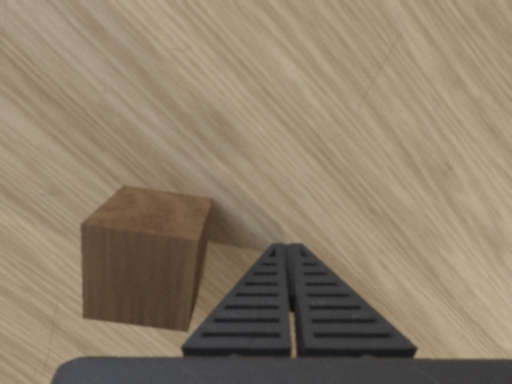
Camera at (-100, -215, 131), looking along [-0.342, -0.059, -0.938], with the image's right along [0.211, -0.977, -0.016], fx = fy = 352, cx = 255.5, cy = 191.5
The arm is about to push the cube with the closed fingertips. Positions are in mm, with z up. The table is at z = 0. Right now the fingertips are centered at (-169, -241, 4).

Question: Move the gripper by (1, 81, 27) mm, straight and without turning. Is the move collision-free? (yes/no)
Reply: no
